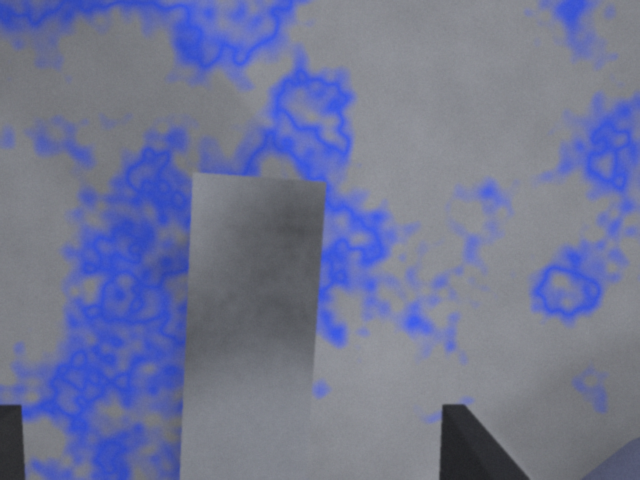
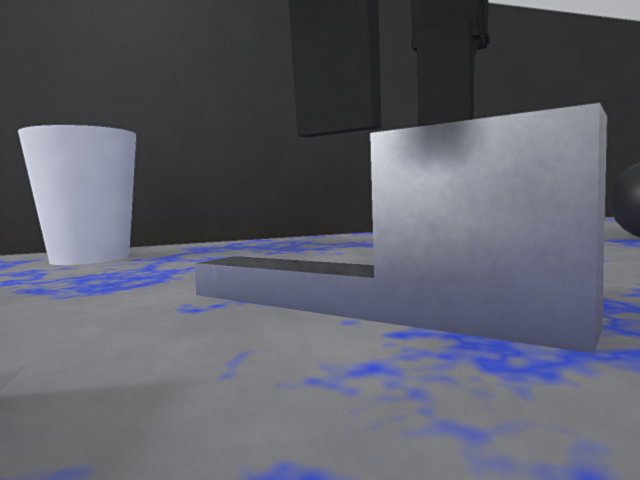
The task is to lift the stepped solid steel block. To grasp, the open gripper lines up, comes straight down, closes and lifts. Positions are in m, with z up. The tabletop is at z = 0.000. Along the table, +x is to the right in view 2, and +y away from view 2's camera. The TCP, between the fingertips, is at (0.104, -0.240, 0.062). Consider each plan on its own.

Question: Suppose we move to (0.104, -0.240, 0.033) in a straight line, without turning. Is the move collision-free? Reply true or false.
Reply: true

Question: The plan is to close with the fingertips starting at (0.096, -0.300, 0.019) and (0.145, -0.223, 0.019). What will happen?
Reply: It's held firmly, and lifts cleanly.

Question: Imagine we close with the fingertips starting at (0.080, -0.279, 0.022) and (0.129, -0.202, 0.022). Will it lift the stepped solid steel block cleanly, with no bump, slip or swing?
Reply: Yes.
